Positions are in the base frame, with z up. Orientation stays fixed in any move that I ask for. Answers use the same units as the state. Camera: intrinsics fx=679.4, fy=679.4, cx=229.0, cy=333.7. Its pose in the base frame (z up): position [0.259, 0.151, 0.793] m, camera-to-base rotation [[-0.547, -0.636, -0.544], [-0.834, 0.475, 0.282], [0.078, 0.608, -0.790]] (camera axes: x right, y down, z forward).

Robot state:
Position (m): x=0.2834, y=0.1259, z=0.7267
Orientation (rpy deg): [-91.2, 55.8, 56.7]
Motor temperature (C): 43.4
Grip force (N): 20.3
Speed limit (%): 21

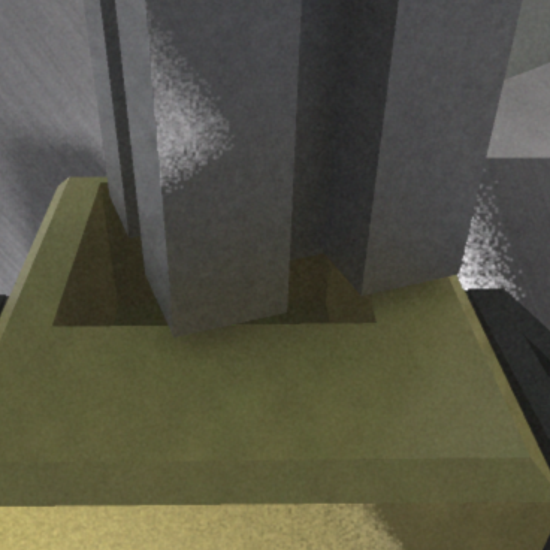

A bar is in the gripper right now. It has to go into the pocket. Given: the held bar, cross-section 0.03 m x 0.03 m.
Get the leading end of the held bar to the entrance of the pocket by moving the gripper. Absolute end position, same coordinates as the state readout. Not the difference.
x=0.2853, y=0.1315, z=0.7260

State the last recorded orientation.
[-91.2, 55.8, 56.7]
